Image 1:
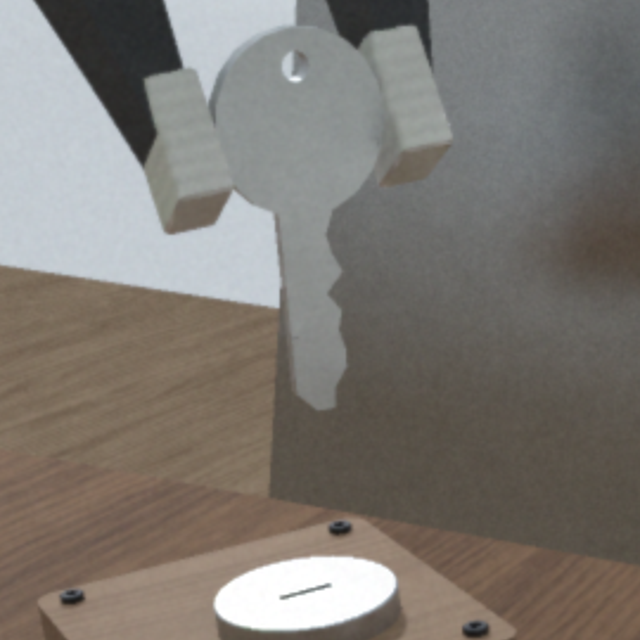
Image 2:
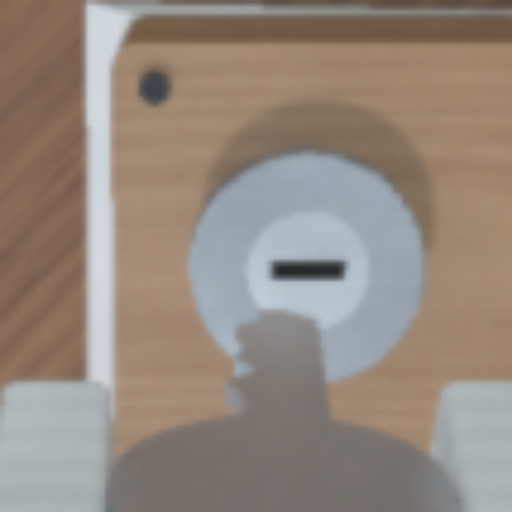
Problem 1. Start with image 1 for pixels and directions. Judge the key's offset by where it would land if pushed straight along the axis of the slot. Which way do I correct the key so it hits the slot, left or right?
left
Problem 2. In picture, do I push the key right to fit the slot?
No
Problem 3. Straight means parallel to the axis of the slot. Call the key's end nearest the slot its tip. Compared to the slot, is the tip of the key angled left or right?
Left.
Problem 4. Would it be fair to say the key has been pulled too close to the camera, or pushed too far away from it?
pulled
